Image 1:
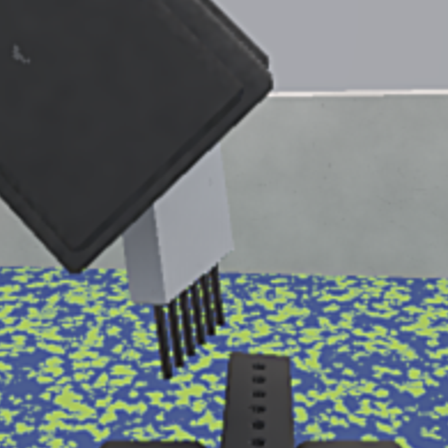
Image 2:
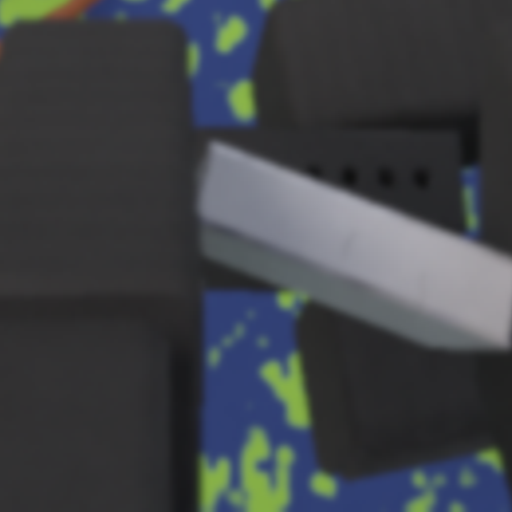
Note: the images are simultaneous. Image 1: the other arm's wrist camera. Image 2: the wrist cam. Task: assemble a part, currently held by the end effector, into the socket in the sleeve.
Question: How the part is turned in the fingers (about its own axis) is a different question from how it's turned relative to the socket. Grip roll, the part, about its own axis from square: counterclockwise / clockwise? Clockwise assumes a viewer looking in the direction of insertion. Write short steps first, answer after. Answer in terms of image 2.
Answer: Across its leading end, its midline runs from (297, 272) to (300, 260)
Square in the fingers, that would run from (299, 273) to (298, 260)
So it's rolled about 19° clockwise
Final answer: clockwise
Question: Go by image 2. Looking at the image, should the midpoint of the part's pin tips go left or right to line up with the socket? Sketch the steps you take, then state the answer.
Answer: Leading end at (299, 266), socket at (332, 176)
Gap along the axis ≈ 2.8 mm
Pushed straight in, it lands at (291, 275)
Its miss has a component of 45.7 px left
Scale that way ≈ 14.49 px/mm
Offset = 45.7 / 14.49 = 3.2 mm
Final answer: right
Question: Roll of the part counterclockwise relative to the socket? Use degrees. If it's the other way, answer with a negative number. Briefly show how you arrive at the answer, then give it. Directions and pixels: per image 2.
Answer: Across its leading end, its midline runs from (297, 272) to (300, 260)
Matched to the socket, that would run from (299, 273) to (299, 260)
So it's rolled about 18° clockwise
Final answer: -18
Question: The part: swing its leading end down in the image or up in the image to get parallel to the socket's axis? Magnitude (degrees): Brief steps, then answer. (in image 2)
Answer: Leading end at (299, 266)
20 mm back along its center line: (335, 250)
If it were straight, that would be at (361, 194)
The difference has a component of 56.0 px down in the image
At about 21.28 px/mm, that's 56.0 / 21.28 = 2.6 mm
Its tail end leans asin(2.6 / 20) = 7° that way, so its leading end points up in the image
Final answer: 7° down
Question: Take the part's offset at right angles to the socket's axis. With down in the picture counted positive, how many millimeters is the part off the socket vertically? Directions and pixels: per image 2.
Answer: 5.9 mm
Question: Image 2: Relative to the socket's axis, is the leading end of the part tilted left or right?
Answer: right
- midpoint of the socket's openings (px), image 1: (258, 400)
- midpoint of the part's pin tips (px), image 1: (196, 349)
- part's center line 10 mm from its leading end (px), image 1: (182, 244)
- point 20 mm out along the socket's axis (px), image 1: (258, 183)
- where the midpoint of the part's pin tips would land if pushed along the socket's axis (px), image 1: (196, 378)
